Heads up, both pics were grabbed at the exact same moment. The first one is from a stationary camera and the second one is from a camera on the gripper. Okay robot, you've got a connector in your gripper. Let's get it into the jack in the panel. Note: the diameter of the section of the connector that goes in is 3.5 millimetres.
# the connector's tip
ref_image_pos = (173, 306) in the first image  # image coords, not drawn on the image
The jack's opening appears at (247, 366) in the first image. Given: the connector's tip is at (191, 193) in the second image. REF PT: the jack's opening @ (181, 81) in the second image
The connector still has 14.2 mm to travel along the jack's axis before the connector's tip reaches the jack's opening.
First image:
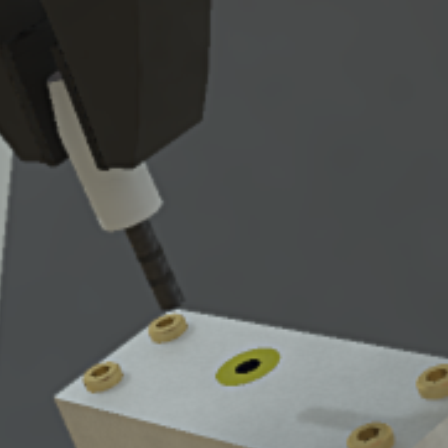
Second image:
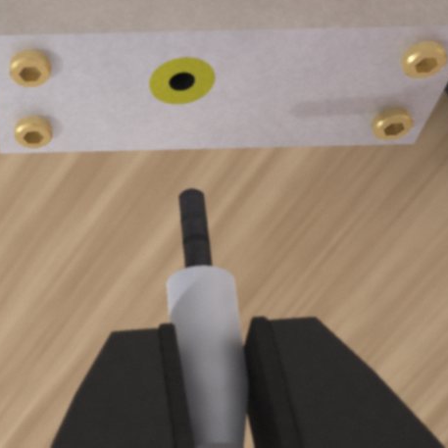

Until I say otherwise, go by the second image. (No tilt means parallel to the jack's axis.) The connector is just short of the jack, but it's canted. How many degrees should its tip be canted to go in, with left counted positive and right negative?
+3°
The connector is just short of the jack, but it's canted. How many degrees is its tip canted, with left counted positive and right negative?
-3°
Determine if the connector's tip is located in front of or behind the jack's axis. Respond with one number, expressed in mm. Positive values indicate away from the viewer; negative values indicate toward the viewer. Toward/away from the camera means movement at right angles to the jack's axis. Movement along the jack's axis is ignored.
+7.4
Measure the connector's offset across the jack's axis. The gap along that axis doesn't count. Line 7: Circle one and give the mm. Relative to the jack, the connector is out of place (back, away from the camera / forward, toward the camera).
Back, away from the camera, 7.4 mm
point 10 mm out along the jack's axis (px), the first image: (222, 303)
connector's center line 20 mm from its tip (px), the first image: (113, 173)
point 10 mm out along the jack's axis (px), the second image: (191, 134)
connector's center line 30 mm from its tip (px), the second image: (213, 408)
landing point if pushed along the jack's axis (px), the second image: (178, 117)
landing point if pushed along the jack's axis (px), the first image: (211, 397)
